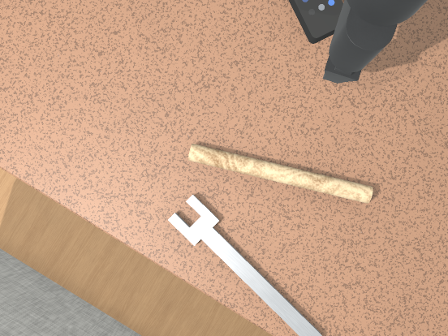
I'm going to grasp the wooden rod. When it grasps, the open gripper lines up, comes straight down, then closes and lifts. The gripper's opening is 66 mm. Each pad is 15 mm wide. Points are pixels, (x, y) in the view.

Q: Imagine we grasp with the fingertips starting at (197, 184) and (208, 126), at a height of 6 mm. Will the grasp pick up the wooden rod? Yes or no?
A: Yes
